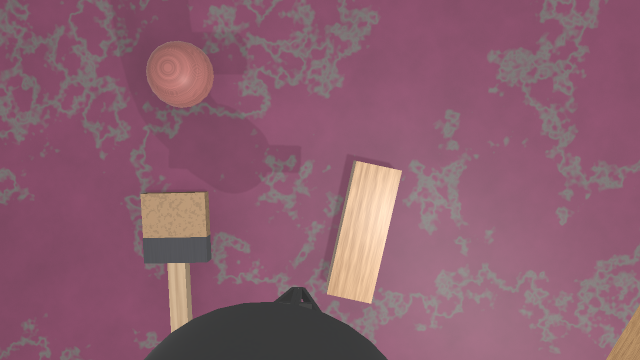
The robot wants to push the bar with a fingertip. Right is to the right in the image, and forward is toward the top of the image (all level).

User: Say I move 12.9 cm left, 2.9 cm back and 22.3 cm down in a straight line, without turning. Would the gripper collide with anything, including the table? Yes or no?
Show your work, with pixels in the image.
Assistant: Path of the gripper's tip: [298, 291] to [196, 237]
Height above the table: 20.4 cm to -1.9 cm
After 22.3 cm, a finger hits the paintbrush at [205, 243].
Answer: Yes
